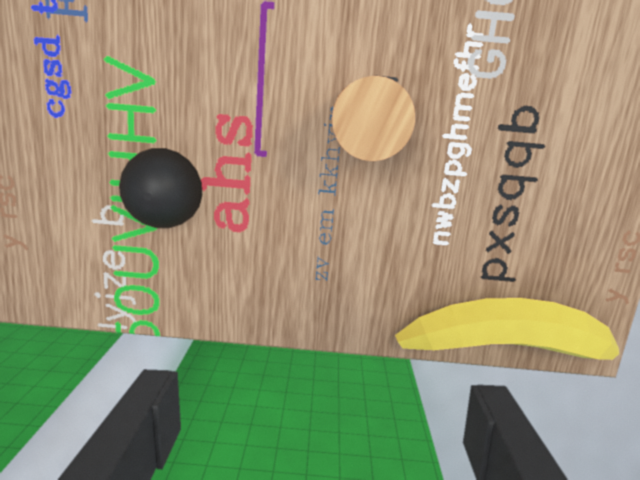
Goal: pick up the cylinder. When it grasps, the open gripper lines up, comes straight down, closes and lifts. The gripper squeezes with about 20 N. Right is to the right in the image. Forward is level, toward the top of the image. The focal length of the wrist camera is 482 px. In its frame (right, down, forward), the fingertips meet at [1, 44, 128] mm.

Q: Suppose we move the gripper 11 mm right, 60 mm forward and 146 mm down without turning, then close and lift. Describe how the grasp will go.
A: It's held firmly, and lifts cleanly.
